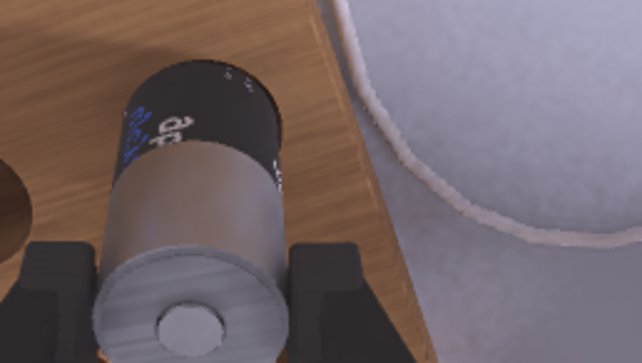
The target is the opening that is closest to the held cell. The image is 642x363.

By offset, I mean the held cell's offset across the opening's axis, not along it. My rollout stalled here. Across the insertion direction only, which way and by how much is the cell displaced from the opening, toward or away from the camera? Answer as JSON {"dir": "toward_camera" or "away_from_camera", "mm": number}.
{"dir": "toward_camera", "mm": 1}

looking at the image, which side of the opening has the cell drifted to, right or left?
left

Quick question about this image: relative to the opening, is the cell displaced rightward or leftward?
It's displaced leftward.

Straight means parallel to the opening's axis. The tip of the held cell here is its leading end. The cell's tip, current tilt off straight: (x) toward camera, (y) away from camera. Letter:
x
